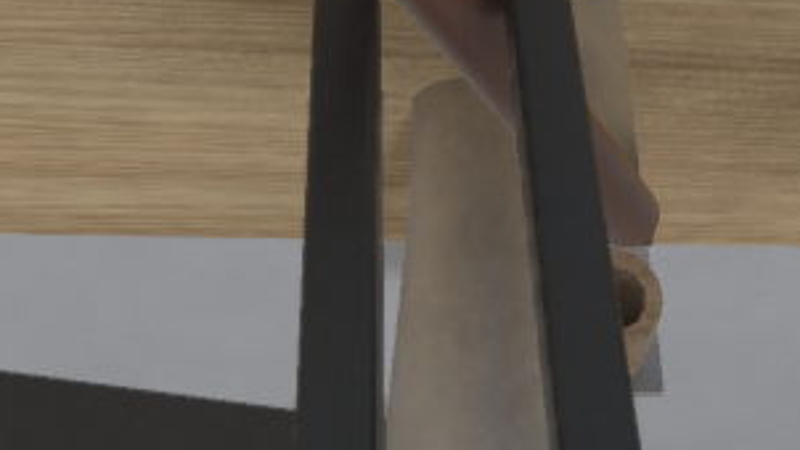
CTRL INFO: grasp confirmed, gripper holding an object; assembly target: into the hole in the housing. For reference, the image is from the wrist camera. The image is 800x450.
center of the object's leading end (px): (649, 243)
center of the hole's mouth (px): (615, 297)
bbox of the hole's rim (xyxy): [584, 266, 645, 328]
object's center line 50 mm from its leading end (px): (568, 139)
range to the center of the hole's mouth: 28.6 cm
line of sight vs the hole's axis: 15 degrees
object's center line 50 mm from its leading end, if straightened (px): (684, 128)
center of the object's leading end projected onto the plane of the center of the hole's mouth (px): (631, 302)
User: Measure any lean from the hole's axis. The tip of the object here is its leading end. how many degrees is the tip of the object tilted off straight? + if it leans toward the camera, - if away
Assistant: -6°
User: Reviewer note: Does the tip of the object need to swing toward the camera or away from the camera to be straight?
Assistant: The tip needs to swing 6° toward the camera.
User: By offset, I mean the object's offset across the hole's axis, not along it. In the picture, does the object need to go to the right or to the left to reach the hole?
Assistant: It needs to go to the left.
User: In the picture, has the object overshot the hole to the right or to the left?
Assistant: It has overshot to the right.
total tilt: 17 degrees
